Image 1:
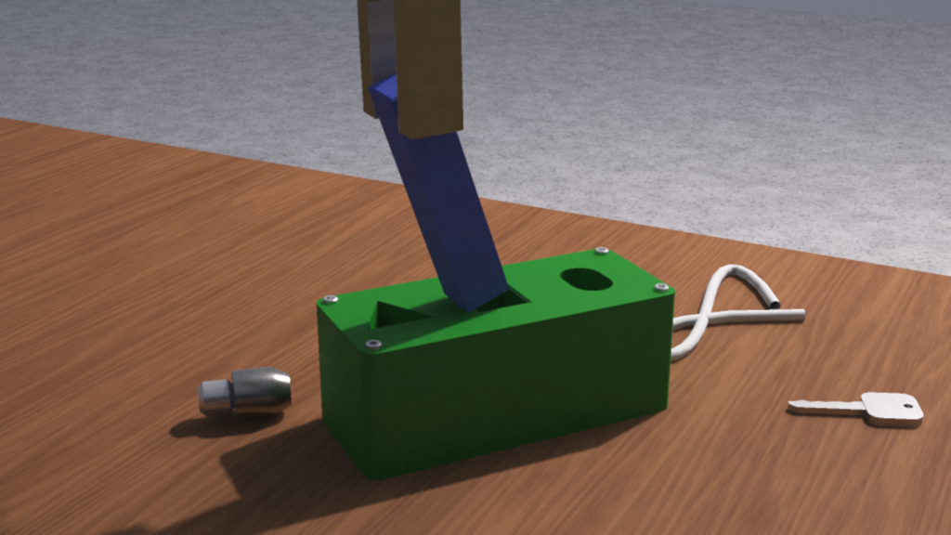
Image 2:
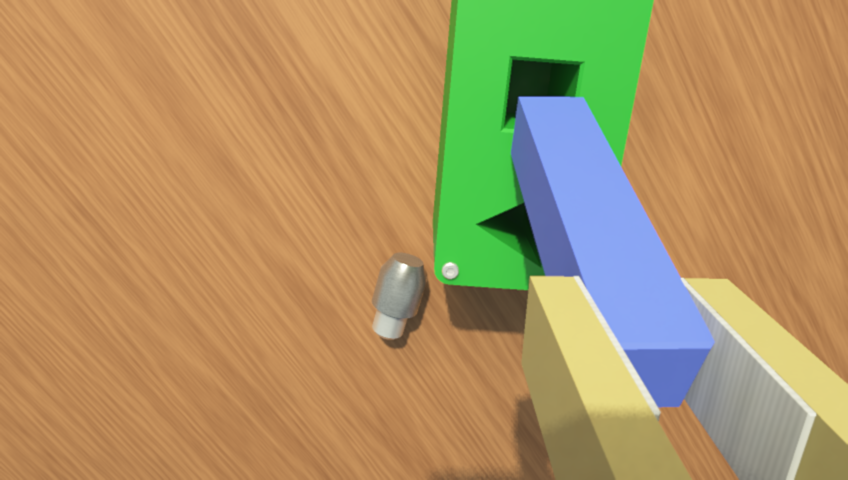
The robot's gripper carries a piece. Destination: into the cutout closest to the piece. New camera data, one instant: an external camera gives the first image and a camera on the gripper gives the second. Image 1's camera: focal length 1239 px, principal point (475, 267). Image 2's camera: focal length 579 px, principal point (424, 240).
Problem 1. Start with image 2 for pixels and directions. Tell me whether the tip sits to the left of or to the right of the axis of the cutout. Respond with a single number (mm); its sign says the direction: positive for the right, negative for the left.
1

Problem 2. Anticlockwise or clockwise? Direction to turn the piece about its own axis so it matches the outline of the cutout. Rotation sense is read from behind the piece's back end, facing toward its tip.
Clockwise

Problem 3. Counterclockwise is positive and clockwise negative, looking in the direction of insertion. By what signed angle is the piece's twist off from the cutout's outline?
+3°

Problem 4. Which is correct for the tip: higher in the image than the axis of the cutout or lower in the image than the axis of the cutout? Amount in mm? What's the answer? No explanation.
Lower, 8 mm

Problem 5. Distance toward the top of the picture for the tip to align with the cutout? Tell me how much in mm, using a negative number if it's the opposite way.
8

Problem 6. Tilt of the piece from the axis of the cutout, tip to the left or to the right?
Left

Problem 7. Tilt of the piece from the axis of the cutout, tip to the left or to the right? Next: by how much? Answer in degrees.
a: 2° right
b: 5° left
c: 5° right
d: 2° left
d

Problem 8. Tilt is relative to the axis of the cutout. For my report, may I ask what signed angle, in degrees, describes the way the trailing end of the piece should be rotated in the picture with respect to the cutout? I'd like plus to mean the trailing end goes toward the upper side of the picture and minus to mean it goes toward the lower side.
+20°
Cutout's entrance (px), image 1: (492, 296)
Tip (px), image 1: (477, 292)
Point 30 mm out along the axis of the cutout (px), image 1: (493, 224)
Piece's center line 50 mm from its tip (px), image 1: (439, 185)
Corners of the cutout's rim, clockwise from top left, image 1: (457, 291), (504, 283), (528, 301), (480, 310)
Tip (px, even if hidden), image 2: (545, 124)
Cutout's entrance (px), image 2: (541, 97)
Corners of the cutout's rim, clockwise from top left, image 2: (512, 59), (581, 64), (570, 134), (504, 128)
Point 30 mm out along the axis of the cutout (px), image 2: (563, 110)
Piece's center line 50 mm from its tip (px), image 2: (586, 228)
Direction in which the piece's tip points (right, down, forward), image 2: [-0.04, -0.65, 0.76]
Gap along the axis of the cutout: 4 mm
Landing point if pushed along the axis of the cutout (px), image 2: (543, 123)
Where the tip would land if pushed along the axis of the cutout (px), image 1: (477, 301)

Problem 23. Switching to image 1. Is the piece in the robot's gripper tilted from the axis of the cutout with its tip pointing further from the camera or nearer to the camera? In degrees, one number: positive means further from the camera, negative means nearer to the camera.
13
